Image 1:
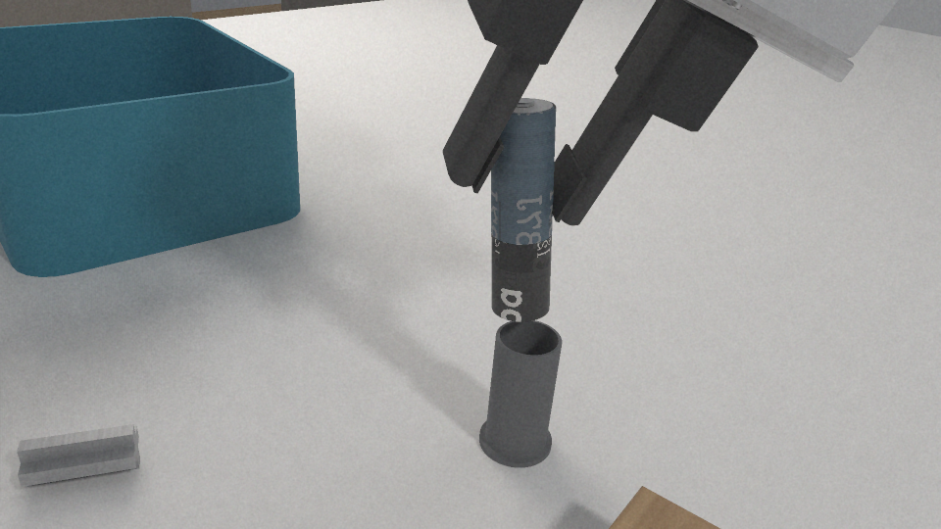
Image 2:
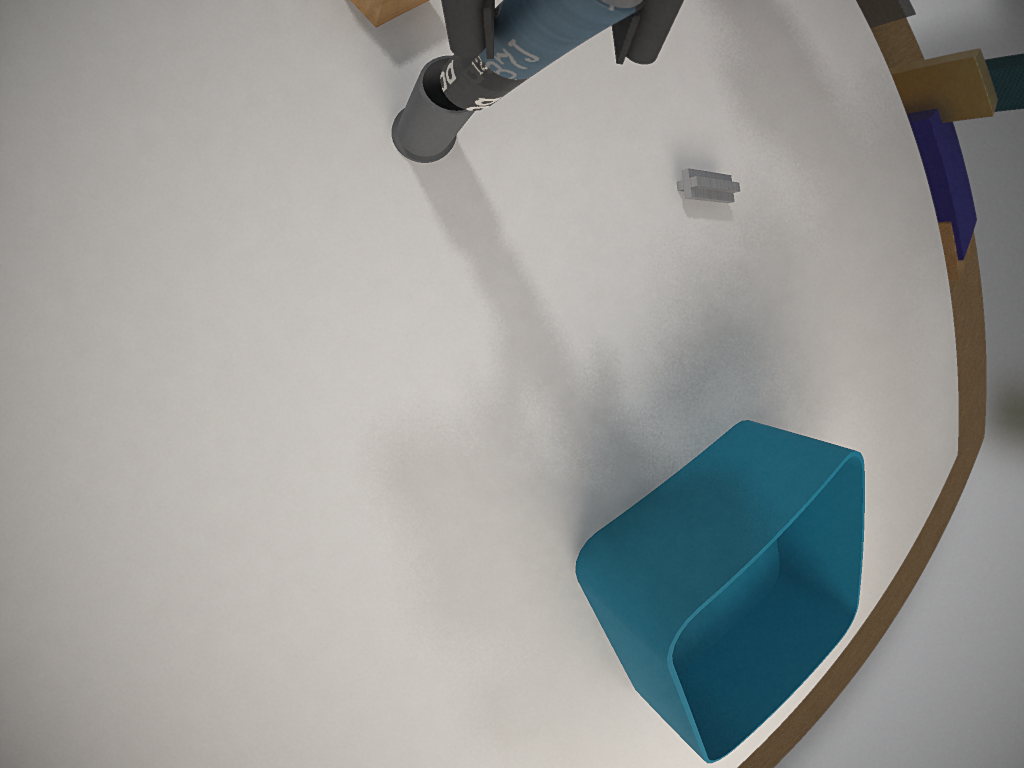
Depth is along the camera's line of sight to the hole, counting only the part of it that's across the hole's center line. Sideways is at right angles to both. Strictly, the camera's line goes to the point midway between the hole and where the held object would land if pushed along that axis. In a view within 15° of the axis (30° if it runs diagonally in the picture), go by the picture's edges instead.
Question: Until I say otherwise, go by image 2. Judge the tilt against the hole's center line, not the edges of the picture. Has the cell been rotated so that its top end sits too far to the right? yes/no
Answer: yes
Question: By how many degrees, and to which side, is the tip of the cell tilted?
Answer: 5.8° to the left
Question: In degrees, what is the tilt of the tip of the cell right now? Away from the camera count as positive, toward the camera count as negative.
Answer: +2.2°
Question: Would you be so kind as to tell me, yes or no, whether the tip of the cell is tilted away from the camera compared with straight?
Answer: Yes
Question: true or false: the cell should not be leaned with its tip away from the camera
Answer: true
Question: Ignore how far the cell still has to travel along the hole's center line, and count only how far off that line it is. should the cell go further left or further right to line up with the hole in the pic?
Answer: further left
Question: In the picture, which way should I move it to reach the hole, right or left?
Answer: left
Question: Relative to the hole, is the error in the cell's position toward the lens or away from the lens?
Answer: Toward the lens
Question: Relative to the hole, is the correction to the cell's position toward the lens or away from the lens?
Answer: Away from the lens
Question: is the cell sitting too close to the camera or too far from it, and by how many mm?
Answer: too close to the camera, 2 mm
